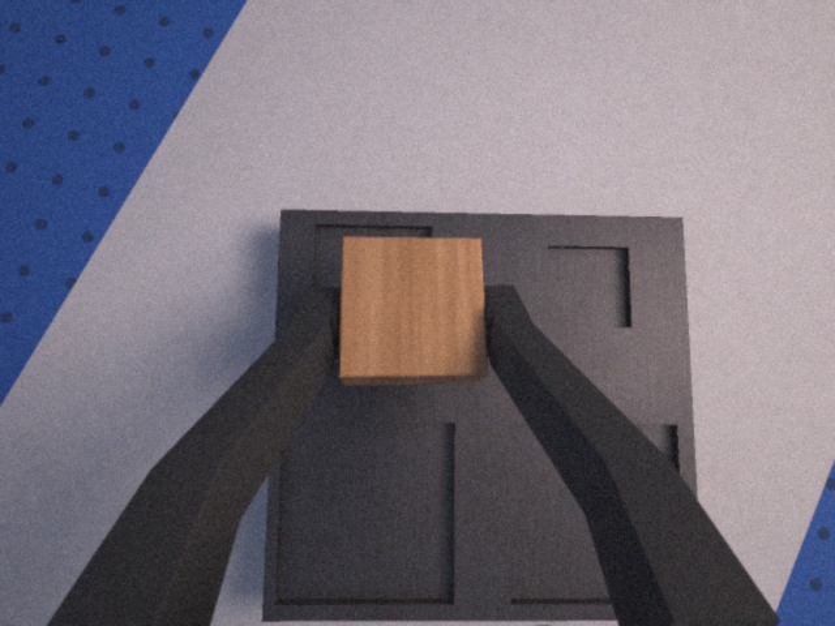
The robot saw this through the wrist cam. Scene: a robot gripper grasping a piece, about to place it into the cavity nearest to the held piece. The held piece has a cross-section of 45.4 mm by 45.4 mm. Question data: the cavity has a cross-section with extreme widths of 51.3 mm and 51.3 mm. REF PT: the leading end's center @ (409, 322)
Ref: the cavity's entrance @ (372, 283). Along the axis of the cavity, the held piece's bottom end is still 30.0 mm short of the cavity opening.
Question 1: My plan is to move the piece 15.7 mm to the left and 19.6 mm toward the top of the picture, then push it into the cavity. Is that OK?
No. Swing the piece's rear end 3° to the left and 9° toward the bottom of the picture, pivoting on its leading end. Then make that move, and push it straight in.

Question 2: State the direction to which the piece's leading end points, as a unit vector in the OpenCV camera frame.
[-0.07, 0.26, 0.96]

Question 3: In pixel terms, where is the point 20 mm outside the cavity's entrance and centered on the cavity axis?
(368, 274)

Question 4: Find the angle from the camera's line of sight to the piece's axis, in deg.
14°

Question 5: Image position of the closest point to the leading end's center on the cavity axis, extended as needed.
(366, 268)

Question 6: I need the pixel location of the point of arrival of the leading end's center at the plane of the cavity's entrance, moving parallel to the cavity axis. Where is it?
(408, 328)
